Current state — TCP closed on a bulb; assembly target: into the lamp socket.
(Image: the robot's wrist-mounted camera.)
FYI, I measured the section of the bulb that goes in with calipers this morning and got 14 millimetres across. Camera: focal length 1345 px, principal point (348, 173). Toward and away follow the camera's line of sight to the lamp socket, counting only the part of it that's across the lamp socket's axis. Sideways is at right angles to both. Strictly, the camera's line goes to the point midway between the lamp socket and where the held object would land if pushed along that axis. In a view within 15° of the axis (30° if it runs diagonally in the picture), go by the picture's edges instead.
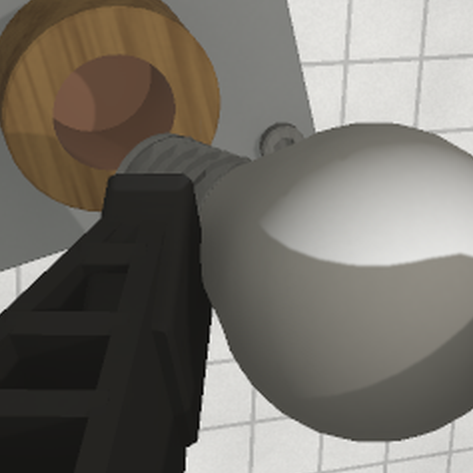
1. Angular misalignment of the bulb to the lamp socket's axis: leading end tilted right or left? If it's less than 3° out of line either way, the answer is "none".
left

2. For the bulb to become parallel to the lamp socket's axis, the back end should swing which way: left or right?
left

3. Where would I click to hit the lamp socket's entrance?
(114, 113)

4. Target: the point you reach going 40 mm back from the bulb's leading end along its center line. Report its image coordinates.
(445, 309)

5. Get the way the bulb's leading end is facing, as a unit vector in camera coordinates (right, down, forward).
[-0.74, -0.25, 0.63]

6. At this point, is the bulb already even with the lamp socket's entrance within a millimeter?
no

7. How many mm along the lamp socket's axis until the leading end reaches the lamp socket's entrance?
25 mm

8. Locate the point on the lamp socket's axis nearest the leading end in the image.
(159, 191)

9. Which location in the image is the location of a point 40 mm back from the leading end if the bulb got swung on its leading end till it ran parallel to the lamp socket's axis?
(262, 382)

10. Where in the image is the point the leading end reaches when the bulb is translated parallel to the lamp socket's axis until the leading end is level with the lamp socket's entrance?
(111, 114)
